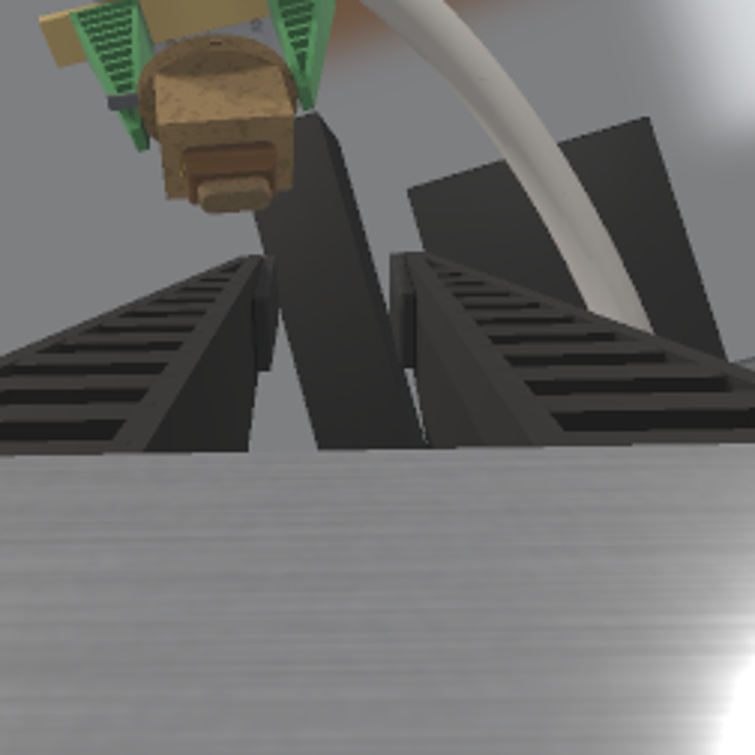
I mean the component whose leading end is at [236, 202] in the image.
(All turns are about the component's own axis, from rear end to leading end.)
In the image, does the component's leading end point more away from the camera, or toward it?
toward
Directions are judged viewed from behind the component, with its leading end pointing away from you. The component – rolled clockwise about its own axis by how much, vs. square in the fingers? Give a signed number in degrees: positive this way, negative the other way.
-12
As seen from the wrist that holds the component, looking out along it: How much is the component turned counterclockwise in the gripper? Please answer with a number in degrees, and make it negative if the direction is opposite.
12
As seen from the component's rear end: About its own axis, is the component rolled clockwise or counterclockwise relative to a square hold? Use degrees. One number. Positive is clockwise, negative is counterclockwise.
-12
